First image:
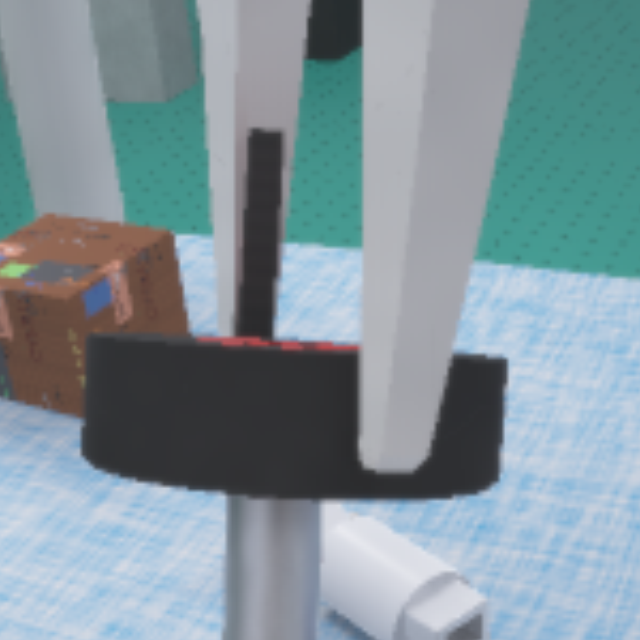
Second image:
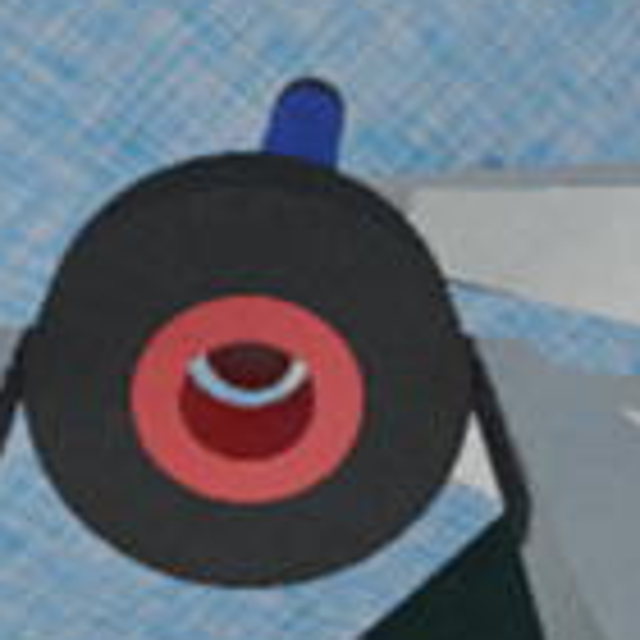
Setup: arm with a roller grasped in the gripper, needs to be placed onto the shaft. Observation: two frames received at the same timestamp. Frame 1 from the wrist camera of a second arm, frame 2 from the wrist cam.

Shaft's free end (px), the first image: x=275, y=496
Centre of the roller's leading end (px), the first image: x=290, y=470
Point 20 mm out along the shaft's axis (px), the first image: x=280, y=302
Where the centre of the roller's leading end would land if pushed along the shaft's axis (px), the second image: x=251, y=337
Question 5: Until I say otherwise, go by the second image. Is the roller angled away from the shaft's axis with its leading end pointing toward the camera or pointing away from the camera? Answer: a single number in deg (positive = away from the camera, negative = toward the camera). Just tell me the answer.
+1
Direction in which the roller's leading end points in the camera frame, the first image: [-0.06, 0.99, 0.10]
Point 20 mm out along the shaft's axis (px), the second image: x=227, y=436
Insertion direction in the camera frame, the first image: [-0.03, 1.00, 0.01]
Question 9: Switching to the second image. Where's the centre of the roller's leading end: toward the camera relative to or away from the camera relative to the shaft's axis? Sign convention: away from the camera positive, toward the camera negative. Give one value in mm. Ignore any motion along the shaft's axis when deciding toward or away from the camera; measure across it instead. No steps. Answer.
-1.5
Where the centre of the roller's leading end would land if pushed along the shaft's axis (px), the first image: x=289, y=496
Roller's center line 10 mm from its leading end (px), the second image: x=247, y=389
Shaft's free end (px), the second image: x=249, y=350
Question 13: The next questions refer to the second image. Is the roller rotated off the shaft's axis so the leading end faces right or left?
Left
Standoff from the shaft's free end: 2.8 mm
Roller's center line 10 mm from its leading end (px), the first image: x=295, y=373
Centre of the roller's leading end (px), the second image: x=248, y=348
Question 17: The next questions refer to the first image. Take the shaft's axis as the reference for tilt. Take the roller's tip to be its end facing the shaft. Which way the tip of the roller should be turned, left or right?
It should be turned to the right.
